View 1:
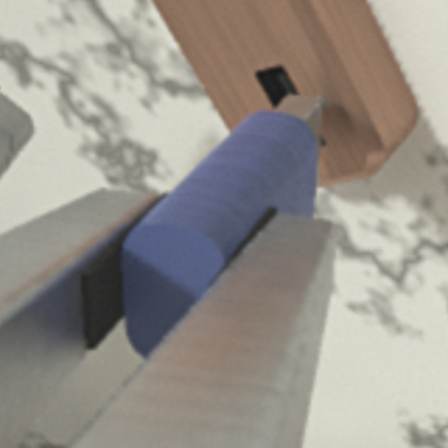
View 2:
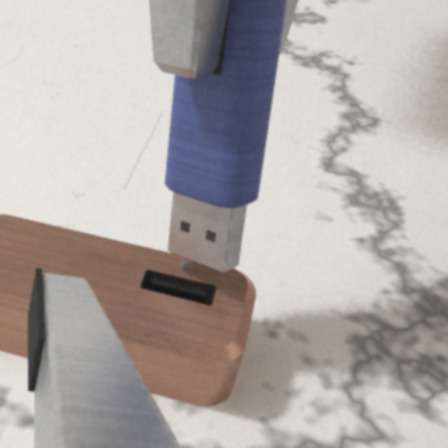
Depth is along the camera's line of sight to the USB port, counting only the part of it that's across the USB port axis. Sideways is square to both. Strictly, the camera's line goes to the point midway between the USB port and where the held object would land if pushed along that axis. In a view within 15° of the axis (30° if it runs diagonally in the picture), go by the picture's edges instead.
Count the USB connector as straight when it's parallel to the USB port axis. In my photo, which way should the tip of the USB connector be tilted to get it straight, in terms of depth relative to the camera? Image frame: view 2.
Away from the camera
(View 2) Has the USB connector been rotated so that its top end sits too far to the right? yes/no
no
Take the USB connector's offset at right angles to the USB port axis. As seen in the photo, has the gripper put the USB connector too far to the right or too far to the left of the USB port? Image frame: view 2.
It has put it too far to the right.
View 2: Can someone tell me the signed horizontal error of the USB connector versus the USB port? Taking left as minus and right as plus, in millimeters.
+3.0 mm
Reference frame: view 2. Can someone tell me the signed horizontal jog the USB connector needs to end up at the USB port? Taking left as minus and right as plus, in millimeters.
-3.0 mm
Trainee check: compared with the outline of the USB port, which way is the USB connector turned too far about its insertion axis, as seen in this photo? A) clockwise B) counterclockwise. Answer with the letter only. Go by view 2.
A
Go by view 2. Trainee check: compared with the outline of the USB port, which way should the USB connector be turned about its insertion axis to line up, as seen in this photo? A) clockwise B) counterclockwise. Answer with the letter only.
B
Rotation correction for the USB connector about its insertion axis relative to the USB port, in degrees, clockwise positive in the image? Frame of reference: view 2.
-28
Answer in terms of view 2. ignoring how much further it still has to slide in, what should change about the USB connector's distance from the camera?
make it closer
